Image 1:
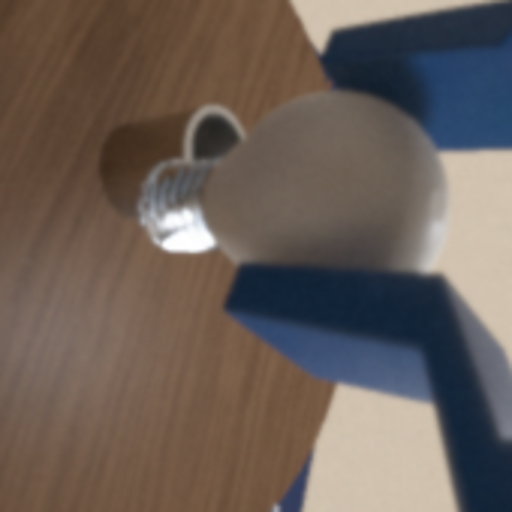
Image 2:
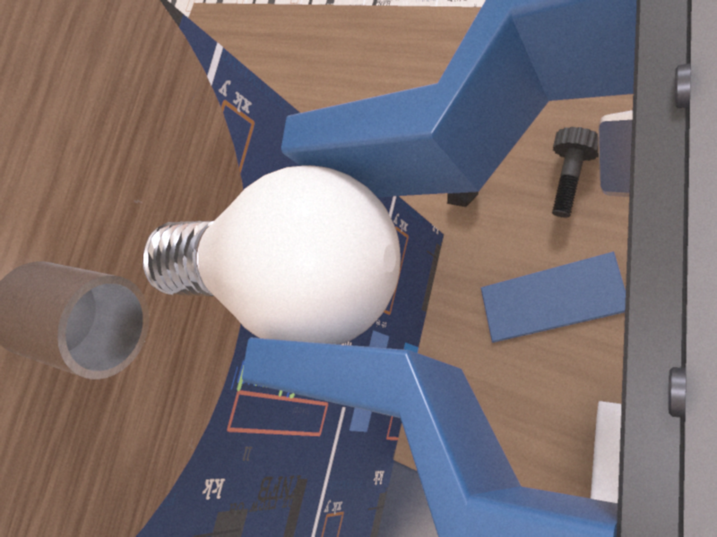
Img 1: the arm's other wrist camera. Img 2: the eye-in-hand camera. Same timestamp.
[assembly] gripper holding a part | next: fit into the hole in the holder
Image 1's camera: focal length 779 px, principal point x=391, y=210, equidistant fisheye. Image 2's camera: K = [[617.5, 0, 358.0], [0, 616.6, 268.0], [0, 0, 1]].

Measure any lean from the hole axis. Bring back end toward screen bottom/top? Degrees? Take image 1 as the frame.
Toward screen top, 5°
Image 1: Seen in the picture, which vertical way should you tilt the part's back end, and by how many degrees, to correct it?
Up, 5°
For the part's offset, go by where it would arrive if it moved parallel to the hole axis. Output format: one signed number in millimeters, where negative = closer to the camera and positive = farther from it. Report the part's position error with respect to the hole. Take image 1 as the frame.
-16.0
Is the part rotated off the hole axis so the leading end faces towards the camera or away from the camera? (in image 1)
away
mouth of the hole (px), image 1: x=219, y=156
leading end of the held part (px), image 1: x=169, y=204
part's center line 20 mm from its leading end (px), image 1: x=267, y=204
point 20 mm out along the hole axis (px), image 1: x=316, y=140
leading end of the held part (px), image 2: x=169, y=258
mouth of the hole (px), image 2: x=106, y=327
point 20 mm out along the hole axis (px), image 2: x=187, y=348
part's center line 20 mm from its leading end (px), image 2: x=252, y=258
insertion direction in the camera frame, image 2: [-0.85, -0.12, 0.51]
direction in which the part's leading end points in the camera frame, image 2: [-0.87, -0.01, 0.49]
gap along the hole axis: 0.9 mm
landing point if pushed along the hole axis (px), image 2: x=166, y=258
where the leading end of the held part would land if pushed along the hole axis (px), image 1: x=164, y=204
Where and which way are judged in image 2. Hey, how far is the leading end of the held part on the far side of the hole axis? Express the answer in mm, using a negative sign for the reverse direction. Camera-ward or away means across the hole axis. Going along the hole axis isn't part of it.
9.2
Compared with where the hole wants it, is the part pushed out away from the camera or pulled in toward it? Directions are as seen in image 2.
Pushed out
